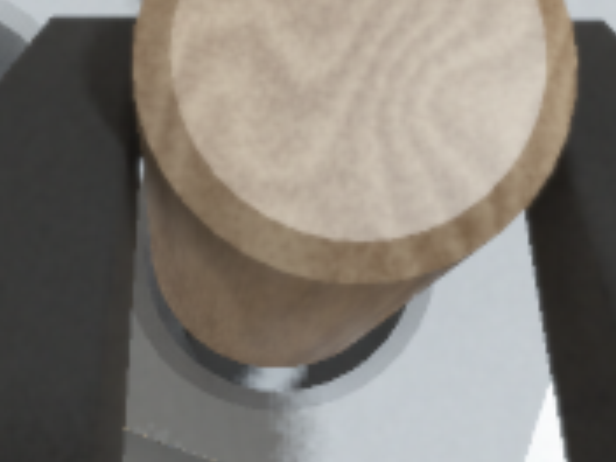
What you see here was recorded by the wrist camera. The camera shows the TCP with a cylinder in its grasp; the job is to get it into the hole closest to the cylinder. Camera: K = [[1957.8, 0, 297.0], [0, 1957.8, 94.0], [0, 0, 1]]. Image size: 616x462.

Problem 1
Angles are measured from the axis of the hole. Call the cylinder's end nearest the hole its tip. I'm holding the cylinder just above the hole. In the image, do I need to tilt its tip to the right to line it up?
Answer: Yes
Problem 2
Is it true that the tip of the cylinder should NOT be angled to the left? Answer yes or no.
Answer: yes
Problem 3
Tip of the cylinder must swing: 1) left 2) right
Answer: 2
